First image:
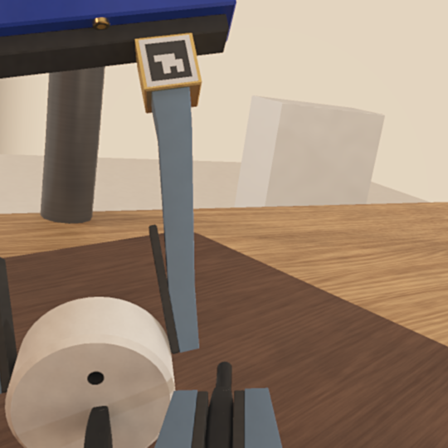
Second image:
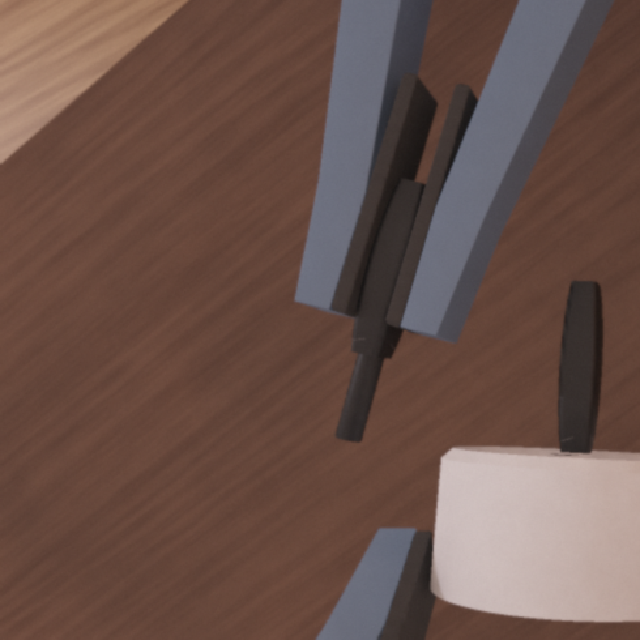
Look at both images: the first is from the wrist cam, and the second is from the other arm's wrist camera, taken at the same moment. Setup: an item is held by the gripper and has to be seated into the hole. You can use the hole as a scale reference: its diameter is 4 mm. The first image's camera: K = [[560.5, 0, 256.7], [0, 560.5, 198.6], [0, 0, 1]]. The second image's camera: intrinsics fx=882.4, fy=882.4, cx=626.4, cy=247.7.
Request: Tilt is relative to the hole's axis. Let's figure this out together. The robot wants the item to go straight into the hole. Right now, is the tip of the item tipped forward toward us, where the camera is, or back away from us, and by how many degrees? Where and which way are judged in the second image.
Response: Back away from us, 6 degrees.
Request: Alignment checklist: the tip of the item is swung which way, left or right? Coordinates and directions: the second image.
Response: left
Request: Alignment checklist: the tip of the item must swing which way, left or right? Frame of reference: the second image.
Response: right
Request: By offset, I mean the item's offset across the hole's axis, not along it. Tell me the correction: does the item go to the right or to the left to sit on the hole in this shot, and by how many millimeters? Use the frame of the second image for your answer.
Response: To the right, 29.6 millimeters
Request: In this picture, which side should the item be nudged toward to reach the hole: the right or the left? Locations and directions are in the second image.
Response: It should be nudged toward the right.
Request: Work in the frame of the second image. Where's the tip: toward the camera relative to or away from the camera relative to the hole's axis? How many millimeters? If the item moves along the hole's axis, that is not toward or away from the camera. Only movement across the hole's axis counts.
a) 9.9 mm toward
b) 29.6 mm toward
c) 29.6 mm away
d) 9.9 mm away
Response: d
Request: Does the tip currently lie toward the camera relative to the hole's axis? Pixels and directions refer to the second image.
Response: no
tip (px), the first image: [224, 367]
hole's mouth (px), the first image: [95, 378]
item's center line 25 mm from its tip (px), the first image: [220, 439]
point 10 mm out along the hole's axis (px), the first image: [93, 406]
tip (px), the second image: [348, 439]
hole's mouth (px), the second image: [564, 454]
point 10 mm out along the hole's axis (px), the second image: [569, 380]
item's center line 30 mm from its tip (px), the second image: [405, 234]
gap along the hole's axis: 0.5 mm
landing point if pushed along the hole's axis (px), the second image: [347, 442]
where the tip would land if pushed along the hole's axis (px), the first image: [224, 366]
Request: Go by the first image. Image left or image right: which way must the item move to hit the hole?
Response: Image left
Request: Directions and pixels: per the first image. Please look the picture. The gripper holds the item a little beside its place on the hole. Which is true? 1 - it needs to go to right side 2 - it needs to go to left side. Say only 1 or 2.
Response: 2
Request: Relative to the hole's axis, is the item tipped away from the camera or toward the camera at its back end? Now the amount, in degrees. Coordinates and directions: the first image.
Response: toward, 3°
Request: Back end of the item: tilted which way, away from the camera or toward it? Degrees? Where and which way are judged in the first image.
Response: Toward the camera, 3°
